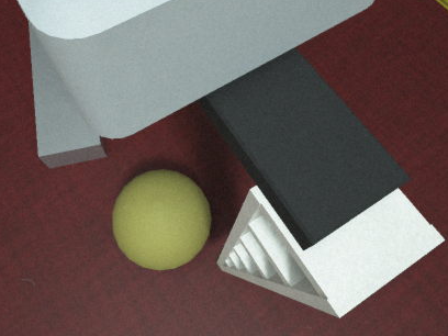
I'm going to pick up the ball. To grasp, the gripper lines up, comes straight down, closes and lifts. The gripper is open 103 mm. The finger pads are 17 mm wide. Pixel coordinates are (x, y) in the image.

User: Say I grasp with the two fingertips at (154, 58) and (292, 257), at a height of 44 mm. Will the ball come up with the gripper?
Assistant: No.
